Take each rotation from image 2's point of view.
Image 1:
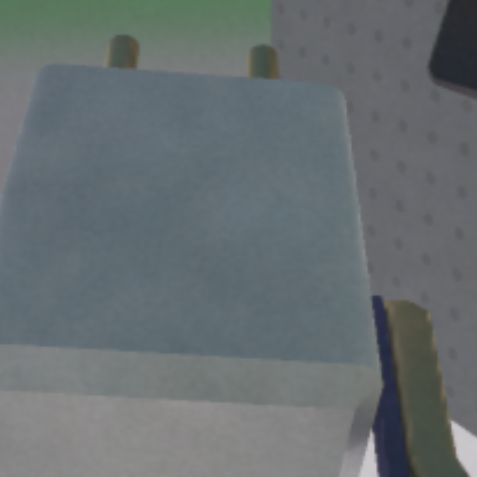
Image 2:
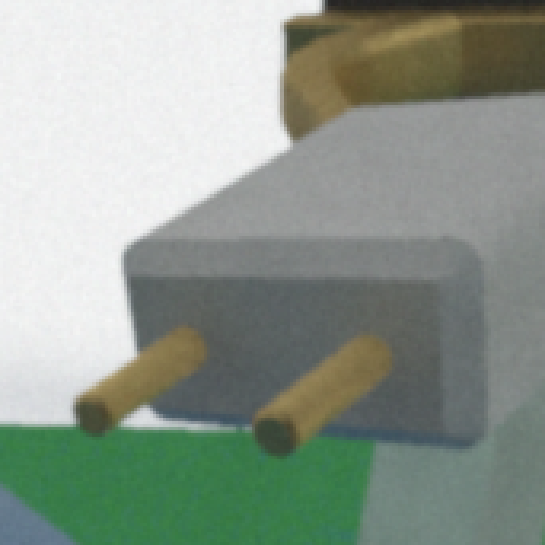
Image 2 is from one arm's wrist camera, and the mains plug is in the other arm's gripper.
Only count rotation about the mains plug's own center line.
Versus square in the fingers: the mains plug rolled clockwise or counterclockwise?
Counterclockwise
